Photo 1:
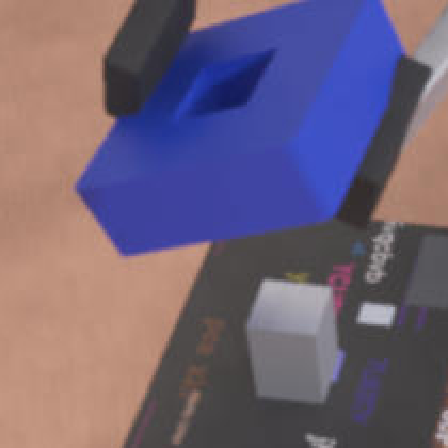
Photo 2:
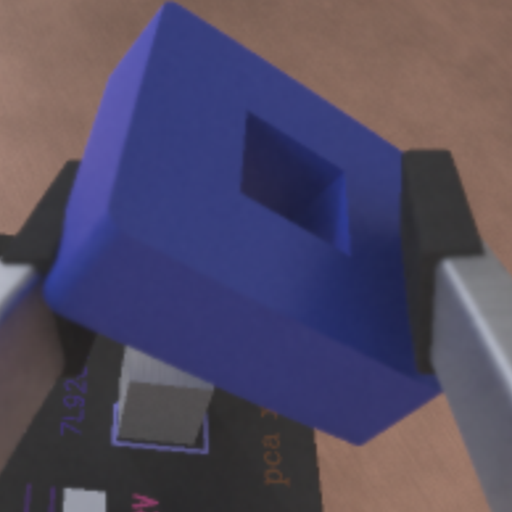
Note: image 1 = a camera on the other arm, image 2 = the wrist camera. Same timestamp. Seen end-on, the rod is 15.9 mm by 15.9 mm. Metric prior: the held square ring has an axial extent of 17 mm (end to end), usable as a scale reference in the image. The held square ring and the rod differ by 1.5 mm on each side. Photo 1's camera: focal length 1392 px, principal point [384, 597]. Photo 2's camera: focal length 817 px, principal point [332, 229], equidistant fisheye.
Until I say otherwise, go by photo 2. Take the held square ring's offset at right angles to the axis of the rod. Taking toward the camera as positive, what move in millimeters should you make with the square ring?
-4.5 mm

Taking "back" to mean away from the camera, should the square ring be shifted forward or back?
back

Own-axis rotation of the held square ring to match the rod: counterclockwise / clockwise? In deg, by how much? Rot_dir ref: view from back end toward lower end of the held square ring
Counterclockwise, 5°

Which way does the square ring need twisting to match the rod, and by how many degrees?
Counterclockwise, 5°

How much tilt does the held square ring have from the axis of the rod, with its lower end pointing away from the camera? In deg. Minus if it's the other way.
-5

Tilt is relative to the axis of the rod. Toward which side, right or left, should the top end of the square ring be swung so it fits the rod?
left
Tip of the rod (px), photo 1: [289, 307]
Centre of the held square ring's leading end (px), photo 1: [264, 156]
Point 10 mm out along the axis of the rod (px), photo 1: [284, 272]
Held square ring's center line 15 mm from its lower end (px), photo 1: [229, 95]
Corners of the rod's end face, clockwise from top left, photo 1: [264, 280], [331, 287], [315, 335], [246, 327]
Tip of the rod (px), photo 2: [172, 350]
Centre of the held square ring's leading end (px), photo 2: [228, 249]
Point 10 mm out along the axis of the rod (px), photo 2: [181, 319]
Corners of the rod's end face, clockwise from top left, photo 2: [133, 312], [212, 322], [213, 390], [129, 380]
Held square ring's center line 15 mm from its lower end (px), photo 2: [287, 190]
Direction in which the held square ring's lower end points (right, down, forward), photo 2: [-0.64, 0.58, 0.51]
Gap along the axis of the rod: 35.7 mm
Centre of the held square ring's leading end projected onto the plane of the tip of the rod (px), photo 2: [187, 375]
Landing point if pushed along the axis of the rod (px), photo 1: [282, 290]
